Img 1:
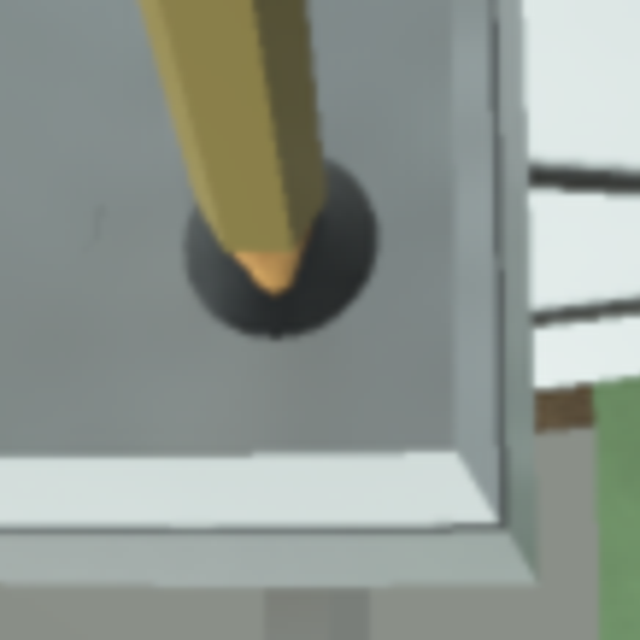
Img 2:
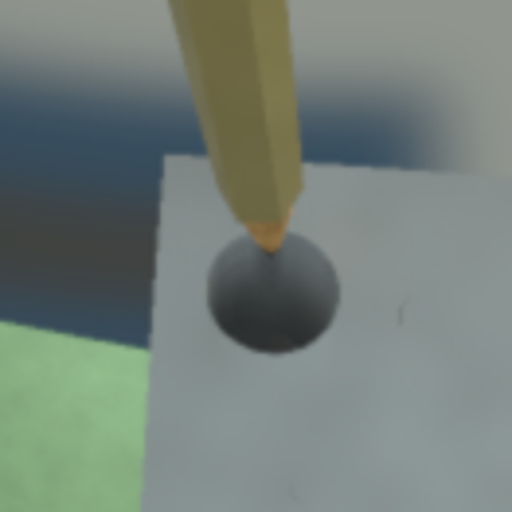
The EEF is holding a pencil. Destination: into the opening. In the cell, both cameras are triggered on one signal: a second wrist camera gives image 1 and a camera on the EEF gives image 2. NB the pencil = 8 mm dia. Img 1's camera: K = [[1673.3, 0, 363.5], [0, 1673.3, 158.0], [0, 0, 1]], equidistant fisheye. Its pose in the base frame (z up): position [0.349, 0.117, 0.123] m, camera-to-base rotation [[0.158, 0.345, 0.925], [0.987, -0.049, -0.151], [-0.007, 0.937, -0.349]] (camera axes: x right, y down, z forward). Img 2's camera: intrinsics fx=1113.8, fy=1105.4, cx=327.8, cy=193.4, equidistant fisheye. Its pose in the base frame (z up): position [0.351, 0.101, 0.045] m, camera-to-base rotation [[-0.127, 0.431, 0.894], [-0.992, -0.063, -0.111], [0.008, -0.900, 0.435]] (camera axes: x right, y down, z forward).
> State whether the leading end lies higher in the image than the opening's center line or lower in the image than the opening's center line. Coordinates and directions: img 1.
Lower
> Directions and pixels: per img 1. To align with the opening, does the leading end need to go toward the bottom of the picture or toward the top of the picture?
Up
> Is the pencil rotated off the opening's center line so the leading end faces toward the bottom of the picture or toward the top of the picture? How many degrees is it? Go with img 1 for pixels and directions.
3 deg down
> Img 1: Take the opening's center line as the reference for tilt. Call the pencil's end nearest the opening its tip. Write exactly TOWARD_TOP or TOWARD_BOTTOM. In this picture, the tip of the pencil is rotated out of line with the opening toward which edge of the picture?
TOWARD_BOTTOM
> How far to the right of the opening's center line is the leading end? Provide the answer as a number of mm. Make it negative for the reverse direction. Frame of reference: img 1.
0
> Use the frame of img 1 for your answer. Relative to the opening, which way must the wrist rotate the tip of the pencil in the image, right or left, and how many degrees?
Right, 8 degrees
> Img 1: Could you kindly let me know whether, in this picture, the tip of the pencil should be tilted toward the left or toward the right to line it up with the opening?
The tip should be tilted toward the right.
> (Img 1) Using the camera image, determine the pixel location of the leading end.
(279,294)
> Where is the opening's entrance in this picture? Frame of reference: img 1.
(279,242)
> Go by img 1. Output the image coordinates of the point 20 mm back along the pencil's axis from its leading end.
(258,188)
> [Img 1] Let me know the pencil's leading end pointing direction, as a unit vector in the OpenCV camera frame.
[0.02, 0.39, 0.92]
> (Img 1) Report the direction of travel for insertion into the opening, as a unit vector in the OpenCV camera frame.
[0.16, 0.35, 0.92]
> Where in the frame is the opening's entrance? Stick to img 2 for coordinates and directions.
(273,290)
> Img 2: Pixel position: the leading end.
(273,255)
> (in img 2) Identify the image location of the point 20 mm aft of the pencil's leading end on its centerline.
(259,181)
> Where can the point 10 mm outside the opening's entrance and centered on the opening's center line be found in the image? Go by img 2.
(281,254)
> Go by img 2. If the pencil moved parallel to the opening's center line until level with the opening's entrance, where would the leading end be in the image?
(272,256)
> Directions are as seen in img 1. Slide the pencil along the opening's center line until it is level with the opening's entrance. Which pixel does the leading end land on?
(280,295)
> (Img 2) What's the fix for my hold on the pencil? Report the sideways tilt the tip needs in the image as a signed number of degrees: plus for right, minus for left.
-8°
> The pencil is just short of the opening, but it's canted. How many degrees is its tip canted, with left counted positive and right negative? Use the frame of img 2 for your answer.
-8°
